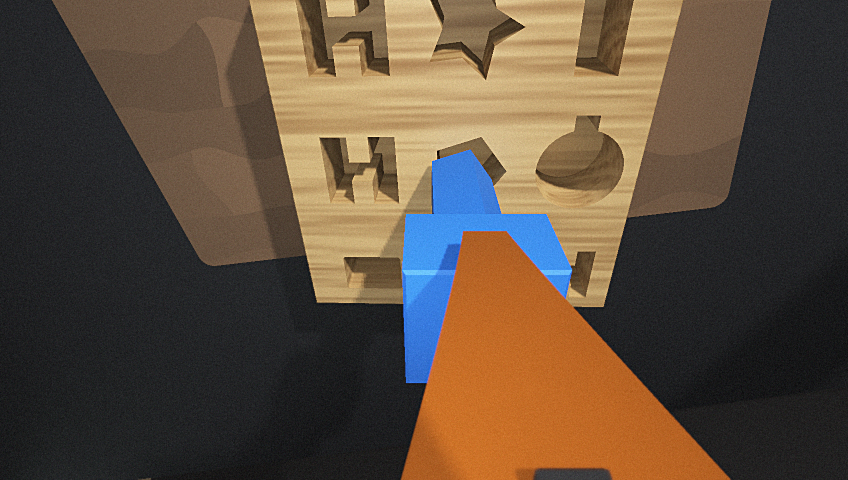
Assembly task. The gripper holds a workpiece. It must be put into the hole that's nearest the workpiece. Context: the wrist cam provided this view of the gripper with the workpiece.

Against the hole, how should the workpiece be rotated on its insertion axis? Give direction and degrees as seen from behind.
Anticlockwise 2°
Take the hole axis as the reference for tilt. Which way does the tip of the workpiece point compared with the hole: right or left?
Left
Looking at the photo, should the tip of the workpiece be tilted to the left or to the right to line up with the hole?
To the right.
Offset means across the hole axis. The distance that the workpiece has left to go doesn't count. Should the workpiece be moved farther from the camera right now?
No
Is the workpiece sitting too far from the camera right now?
Yes
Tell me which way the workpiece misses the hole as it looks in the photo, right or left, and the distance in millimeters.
Left, 5.1 millimeters
